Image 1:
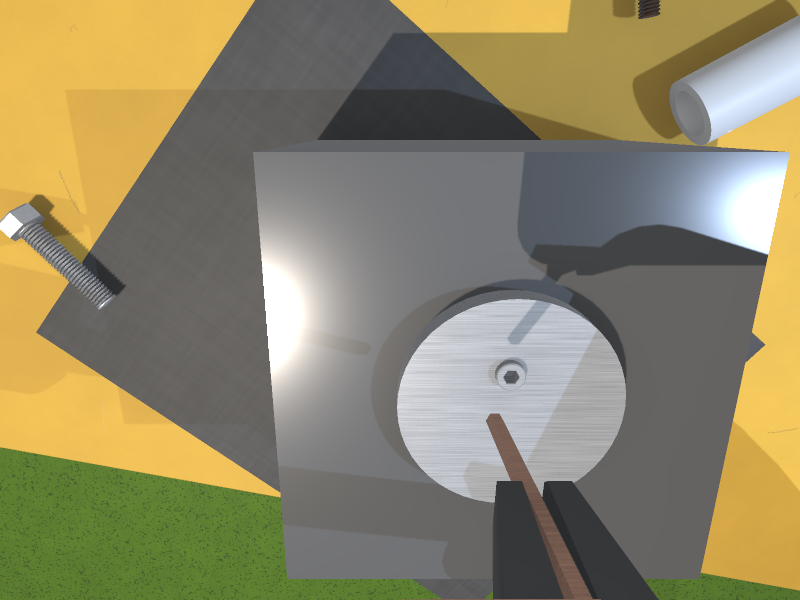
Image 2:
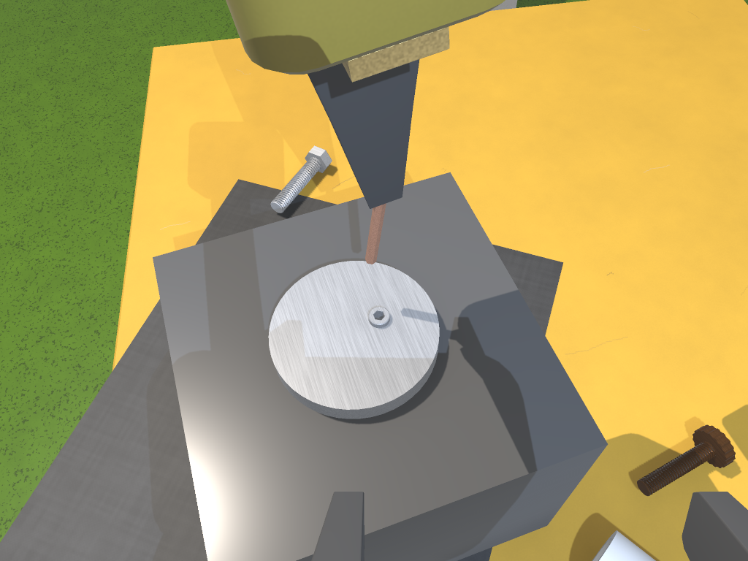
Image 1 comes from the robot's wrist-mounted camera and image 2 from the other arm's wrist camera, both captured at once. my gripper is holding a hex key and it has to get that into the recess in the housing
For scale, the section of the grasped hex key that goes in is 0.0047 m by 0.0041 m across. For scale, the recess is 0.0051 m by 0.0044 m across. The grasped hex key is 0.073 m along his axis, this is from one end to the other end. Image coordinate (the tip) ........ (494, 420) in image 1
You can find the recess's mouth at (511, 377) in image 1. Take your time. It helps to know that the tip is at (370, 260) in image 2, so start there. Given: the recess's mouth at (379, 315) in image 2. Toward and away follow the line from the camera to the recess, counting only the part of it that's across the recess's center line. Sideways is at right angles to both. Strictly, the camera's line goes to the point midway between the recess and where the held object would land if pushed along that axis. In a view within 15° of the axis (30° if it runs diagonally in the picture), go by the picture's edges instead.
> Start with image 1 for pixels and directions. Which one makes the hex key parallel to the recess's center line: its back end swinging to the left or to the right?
left
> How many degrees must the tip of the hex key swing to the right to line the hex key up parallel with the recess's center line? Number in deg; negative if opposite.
3
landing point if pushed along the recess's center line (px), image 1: (480, 375)
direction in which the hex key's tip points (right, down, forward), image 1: [0.00, -0.16, 0.99]
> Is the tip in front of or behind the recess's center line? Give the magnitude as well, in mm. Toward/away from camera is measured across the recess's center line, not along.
4.4 mm in front
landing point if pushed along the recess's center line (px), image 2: (373, 296)
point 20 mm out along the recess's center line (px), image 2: (377, 289)
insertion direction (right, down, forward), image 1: [0.00, -0.31, 0.95]
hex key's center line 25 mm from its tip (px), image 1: (514, 463)
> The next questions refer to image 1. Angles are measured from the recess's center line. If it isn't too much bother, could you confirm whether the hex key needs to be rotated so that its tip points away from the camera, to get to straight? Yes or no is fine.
No
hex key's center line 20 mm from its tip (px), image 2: (375, 227)
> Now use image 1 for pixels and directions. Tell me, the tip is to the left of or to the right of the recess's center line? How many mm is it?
8.8 mm left
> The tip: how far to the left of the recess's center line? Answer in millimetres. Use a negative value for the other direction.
8.8
